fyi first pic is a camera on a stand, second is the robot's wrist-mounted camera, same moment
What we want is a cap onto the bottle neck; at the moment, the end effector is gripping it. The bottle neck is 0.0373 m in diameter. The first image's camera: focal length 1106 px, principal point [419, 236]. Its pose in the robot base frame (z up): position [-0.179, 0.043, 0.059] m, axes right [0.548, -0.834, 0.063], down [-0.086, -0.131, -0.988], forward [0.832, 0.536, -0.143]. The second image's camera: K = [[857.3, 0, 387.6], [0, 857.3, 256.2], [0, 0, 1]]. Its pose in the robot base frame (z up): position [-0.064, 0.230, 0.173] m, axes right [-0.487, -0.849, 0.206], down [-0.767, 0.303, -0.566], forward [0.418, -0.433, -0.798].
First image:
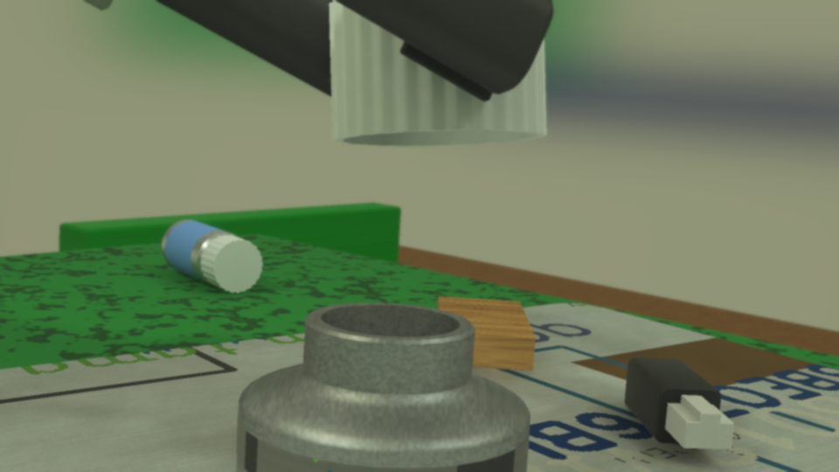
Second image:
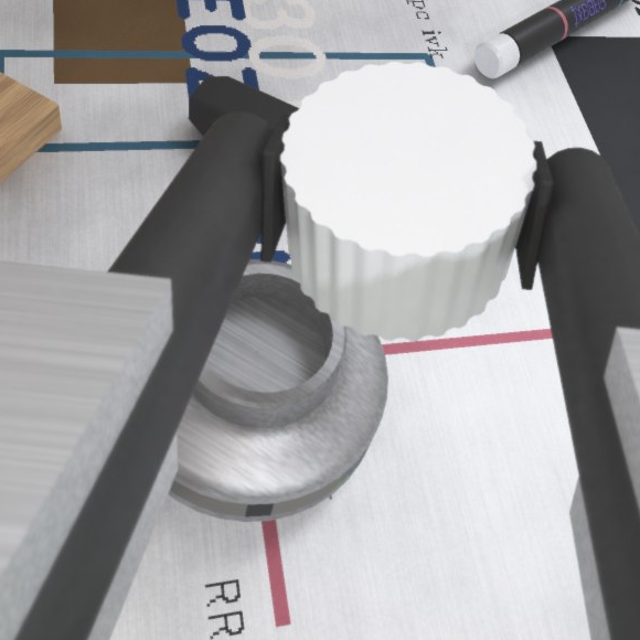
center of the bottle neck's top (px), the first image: [390, 320]
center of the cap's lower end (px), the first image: [439, 138]
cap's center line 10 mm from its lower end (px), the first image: [438, 87]
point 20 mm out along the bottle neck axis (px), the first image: [396, 229]
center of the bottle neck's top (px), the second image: [265, 330]
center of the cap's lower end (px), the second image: [399, 243]
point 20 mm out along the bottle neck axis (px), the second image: [274, 281]
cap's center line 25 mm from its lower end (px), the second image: [408, 156]
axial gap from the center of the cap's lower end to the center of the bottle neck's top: 41.3 mm
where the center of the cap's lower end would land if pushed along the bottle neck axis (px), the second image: [360, 349]
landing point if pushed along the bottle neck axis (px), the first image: [425, 344]
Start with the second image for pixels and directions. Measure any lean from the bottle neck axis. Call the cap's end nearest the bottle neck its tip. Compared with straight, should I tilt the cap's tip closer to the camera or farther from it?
Closer to the camera.
